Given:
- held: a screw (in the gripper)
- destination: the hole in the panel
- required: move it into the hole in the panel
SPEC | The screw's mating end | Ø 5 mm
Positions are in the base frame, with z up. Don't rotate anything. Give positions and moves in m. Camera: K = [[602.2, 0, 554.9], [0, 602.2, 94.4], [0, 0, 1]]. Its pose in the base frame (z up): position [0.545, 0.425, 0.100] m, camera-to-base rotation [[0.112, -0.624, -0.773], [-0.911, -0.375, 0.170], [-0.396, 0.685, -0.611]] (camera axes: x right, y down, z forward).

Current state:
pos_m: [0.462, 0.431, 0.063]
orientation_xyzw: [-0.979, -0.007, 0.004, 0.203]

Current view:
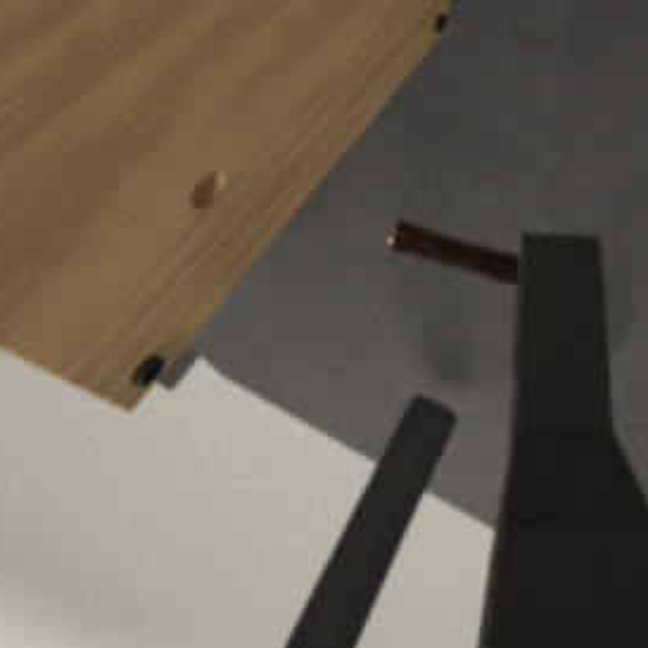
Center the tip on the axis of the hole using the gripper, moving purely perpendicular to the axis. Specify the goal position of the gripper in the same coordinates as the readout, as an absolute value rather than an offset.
[0.460, 0.431, 0.068]
